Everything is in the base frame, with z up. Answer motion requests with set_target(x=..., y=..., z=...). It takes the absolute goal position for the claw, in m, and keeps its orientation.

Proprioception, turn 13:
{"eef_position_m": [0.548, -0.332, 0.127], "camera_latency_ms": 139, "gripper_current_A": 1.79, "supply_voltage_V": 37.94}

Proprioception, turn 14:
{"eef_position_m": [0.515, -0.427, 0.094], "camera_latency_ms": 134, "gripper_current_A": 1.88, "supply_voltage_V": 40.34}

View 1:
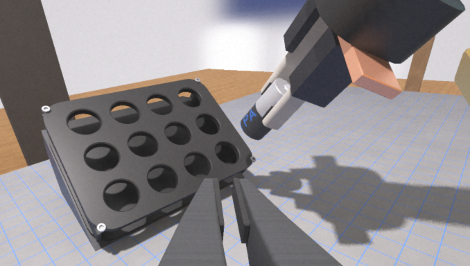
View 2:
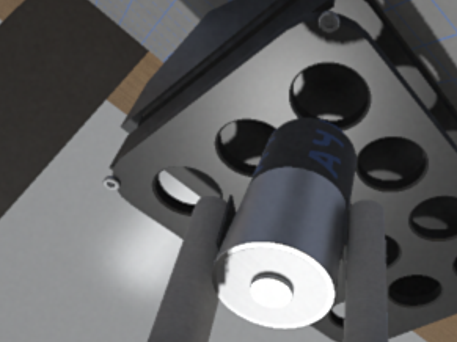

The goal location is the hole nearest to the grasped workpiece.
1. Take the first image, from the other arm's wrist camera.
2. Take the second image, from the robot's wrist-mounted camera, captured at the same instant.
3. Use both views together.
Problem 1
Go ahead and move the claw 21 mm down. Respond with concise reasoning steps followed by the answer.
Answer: Now at [0.515, -0.427, 0.094]
Move by [0.000, 0.000, -0.021]
x: 0.515 + 0.000 = 0.515
y: -0.427 + 0.000 = -0.427
z: 0.094 - 0.021 = 0.073
=> set_target(x=0.515, y=-0.427, z=0.073)
